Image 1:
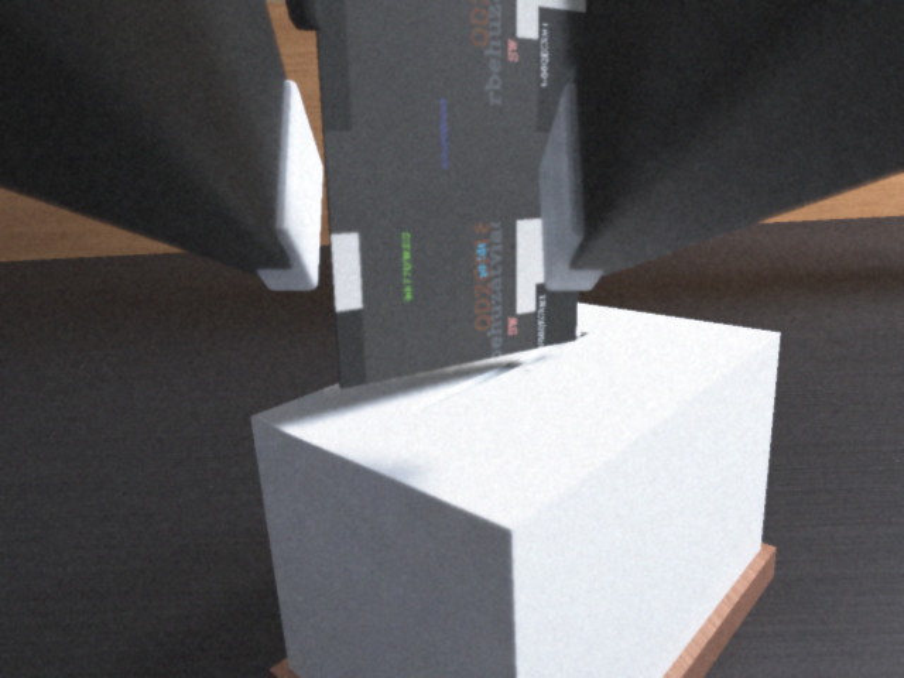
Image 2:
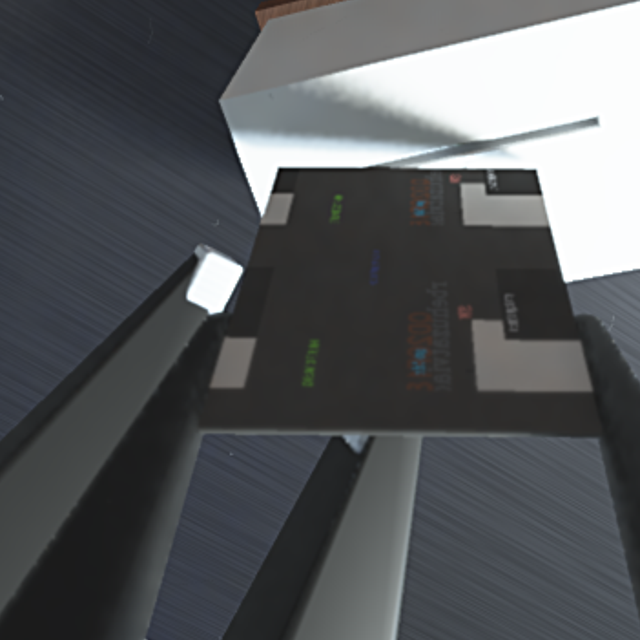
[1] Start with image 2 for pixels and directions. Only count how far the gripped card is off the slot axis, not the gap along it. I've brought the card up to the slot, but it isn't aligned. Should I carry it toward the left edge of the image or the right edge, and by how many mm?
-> The right edge, 11.9 mm

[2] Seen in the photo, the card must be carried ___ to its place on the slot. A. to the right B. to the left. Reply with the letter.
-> A

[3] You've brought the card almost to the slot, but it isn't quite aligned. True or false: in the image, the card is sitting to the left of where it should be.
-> True

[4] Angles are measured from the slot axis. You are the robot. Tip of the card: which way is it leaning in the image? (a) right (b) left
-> b

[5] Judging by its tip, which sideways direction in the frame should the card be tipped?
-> Right

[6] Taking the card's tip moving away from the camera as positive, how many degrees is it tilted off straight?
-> 2°

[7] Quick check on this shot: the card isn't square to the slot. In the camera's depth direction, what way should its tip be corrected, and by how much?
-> Toward the camera, 2°

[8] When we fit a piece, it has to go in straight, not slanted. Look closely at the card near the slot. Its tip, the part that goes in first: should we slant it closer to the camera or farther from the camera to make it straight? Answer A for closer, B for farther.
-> A

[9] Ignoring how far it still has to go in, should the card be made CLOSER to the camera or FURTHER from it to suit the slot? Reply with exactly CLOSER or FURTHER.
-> CLOSER

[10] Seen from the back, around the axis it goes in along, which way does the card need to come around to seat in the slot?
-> Counterclockwise

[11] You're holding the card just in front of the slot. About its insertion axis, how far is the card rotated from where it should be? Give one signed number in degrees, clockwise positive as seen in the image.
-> +15°

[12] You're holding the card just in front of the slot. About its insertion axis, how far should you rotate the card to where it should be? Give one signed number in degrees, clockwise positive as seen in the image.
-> -15°
